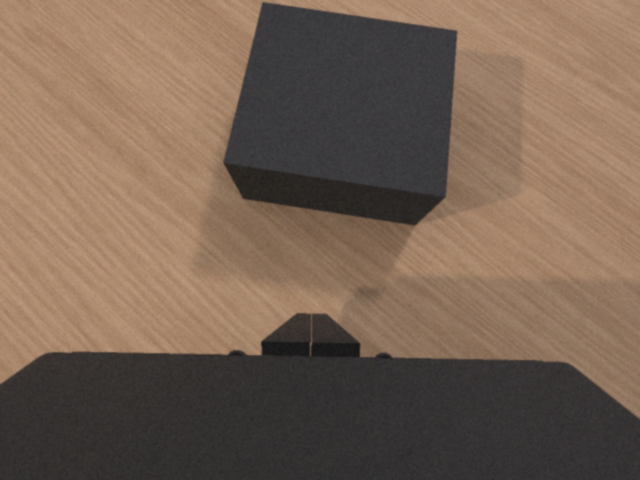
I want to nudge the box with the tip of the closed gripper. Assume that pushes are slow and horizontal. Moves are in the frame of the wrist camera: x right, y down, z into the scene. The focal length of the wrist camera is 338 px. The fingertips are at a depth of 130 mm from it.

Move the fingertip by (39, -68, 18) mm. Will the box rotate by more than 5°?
Yes
